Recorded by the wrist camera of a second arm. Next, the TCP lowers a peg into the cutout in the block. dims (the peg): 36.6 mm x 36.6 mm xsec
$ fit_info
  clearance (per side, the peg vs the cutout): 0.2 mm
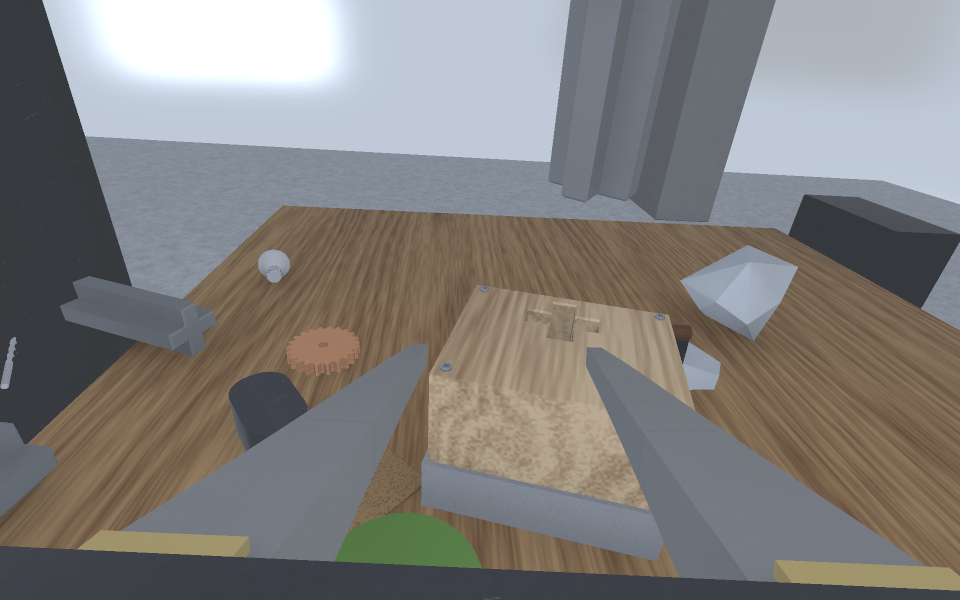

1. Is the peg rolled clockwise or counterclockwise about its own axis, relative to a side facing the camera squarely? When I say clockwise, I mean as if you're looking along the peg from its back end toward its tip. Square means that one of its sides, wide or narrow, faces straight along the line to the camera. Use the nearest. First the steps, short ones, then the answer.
Across its tip, its midline runs from (555, 180) to (628, 198)
Square to the camera, that would run from (552, 184) to (630, 193)
So it's rolled about 20° clockwise
Answer: clockwise
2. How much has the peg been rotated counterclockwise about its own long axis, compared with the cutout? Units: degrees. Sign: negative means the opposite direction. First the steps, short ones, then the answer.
Across its tip, its midline runs from (555, 180) to (628, 198)
Matched to the cutout, that would run from (552, 184) to (630, 193)
So it's rolled about 21° clockwise
Answer: -21
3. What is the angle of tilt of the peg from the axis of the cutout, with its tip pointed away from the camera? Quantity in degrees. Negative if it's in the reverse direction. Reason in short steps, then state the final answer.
If it were straight, the peg would be seen about 77° from end-on
It's seen about 71° from end-on
Its back end leans 77 - 71 = 6° toward the camera, so its tip points away from the camera
Answer: 6
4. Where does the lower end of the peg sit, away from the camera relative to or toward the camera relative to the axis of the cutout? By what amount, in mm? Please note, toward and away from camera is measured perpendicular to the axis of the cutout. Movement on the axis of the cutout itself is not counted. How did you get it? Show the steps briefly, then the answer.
Tip at (590, 188), cutout at (562, 320)
Gap along the axis ≈ 69.3 mm
Pushed straight in, it lands at (567, 324)
Its miss has a component of 2.8 px toward the camera
Scale that way ≈ 0.96 px/mm
Offset = 2.8 / 0.96 = 2.9 mm
Answer: toward, 2.9 mm
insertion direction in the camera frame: [-0.06, 0.88, 0.47]
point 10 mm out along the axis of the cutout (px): (565, 303)
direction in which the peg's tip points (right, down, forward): [-0.04, 0.83, 0.55]
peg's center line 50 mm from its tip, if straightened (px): (613, 61)
